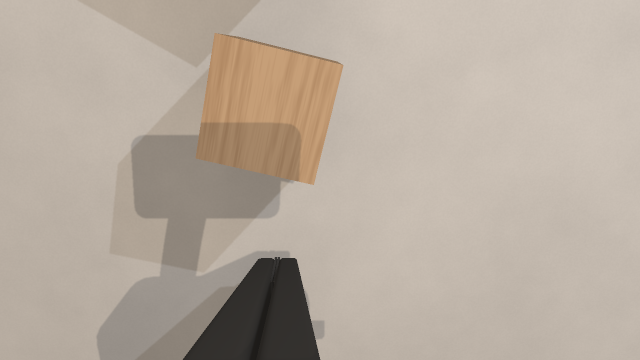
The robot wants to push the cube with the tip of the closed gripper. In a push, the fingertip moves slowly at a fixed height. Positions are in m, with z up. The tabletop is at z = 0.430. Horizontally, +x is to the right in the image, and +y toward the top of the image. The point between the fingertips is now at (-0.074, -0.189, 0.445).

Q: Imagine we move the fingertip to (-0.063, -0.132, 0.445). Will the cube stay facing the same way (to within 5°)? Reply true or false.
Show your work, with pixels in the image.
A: The push goes from (278, 273) to (301, 133).
In the image, it goes mostly up.
The center of mass is at (273, 105).
The push's line passes right of the center of mass.
Pushing up, right of the center of mass, turns it counterclockwise.
Answer: false

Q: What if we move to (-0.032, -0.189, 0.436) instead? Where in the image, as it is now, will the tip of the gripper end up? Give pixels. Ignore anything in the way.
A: (379, 263)
